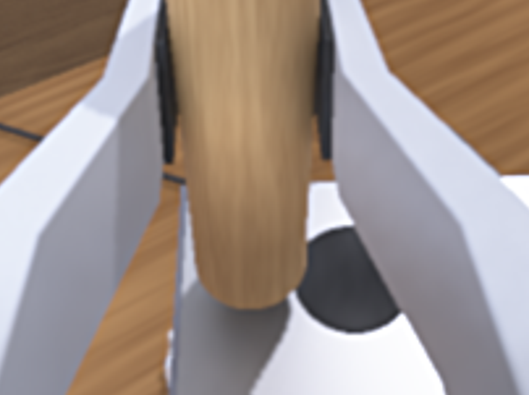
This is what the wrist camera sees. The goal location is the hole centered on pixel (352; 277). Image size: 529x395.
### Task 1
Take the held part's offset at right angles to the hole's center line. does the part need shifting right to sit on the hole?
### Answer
yes

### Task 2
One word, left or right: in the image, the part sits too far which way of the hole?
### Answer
left

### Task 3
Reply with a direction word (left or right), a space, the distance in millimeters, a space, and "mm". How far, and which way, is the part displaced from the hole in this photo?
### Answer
left 21 mm

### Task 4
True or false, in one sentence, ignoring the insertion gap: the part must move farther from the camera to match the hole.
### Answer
True, it must move farther from the camera.

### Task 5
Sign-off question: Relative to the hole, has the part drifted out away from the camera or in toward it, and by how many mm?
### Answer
In toward the camera, 2 mm

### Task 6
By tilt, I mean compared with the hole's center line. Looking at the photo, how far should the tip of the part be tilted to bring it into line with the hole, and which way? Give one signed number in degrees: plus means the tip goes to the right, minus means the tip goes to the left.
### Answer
2°

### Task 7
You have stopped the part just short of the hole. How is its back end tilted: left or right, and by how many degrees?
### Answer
Right, 2°

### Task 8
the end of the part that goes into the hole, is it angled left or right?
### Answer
left

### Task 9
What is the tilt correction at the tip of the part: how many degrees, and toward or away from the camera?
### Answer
2° away from the camera
